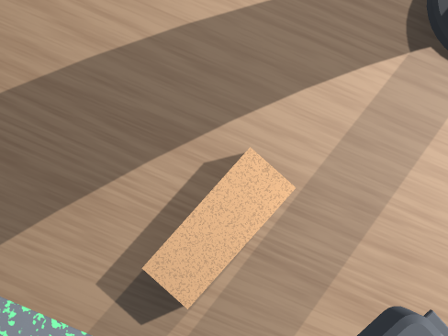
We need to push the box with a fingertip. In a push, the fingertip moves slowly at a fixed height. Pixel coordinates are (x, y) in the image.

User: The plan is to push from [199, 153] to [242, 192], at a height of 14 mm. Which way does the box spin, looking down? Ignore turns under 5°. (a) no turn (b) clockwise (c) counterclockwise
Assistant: b
